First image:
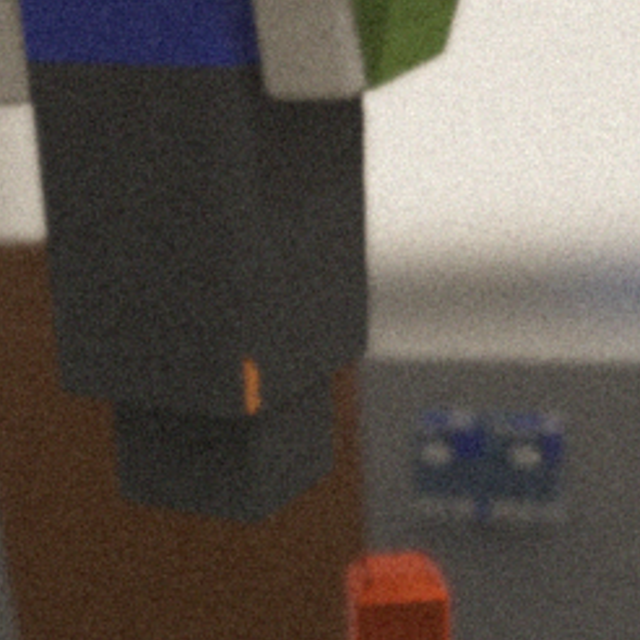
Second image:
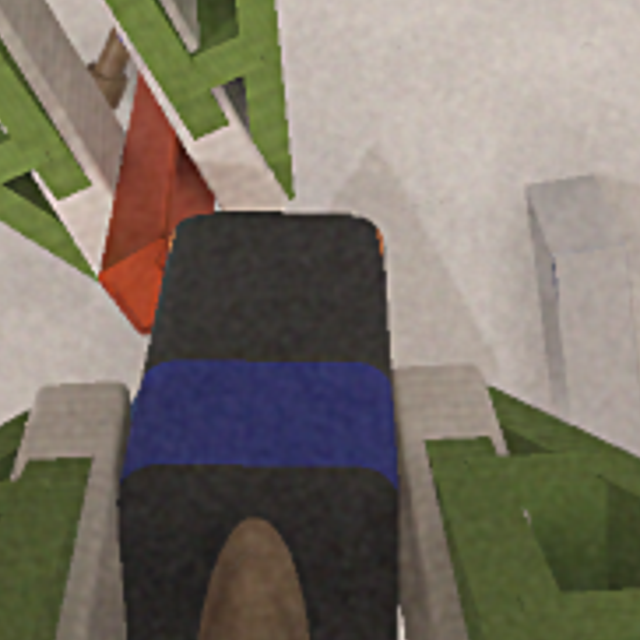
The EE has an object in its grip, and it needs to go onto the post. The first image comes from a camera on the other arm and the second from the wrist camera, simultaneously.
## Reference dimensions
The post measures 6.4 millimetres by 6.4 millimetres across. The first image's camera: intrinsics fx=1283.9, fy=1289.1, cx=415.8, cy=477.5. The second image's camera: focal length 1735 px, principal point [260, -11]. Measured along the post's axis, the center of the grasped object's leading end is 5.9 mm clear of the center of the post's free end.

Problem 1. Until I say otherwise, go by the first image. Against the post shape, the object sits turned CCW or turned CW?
CW
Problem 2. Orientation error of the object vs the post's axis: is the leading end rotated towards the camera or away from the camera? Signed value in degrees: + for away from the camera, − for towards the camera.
3.1
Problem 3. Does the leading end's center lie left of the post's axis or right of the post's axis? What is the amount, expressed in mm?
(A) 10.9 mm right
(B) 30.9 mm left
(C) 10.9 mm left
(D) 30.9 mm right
C
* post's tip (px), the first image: [396, 564]
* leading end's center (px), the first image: [230, 485]
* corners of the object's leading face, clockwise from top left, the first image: [115, 501], [205, 449], [338, 470], [258, 527]
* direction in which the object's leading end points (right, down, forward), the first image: [0.00, 0.93, 0.36]
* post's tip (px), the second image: [151, 296]
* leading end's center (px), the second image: [281, 278]
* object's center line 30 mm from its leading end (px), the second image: [265, 531]
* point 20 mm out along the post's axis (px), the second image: [130, 455]
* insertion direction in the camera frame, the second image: [0.01, -0.34, 0.94]
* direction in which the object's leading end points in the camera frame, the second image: [0.04, -0.30, 0.95]
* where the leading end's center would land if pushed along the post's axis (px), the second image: [281, 238]
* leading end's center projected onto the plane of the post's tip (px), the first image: [235, 568]
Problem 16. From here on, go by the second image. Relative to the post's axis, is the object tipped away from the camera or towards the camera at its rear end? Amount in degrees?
towards, 2.4 degrees
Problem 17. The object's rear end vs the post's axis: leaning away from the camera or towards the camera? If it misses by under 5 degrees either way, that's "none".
none
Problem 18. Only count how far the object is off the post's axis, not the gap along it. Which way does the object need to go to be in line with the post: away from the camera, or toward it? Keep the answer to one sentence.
It needs to go away from the camera.
